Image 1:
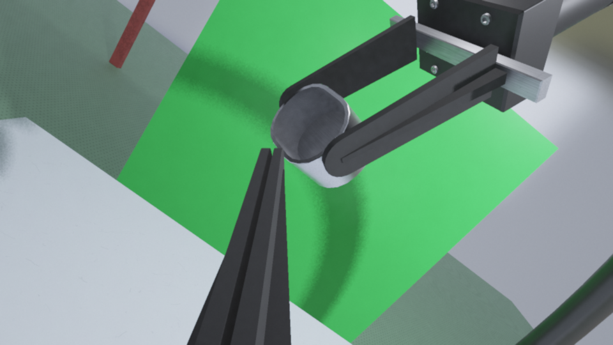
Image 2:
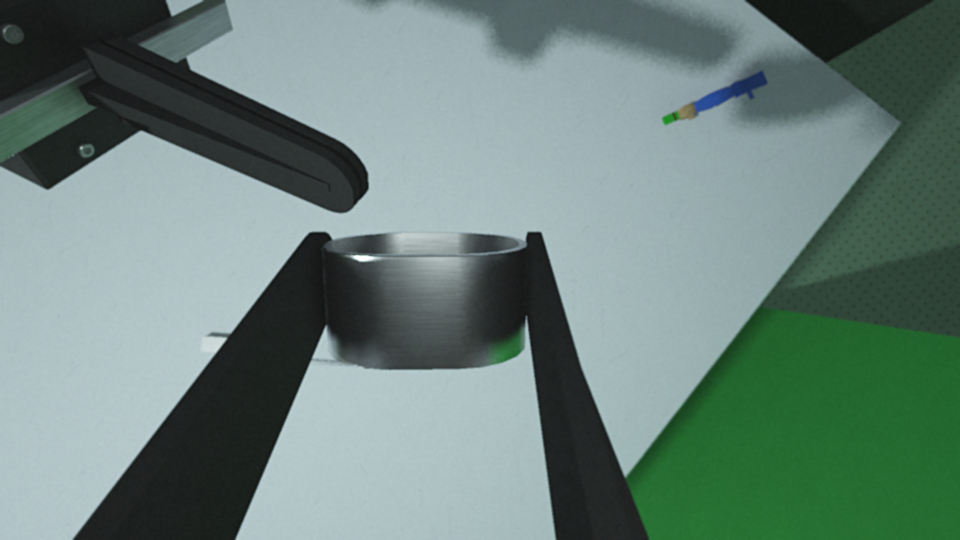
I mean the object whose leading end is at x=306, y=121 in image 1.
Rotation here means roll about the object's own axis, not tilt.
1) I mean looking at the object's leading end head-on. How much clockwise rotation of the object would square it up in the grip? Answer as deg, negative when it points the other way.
3

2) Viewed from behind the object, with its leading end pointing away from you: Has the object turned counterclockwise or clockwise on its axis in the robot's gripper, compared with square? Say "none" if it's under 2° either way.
clockwise
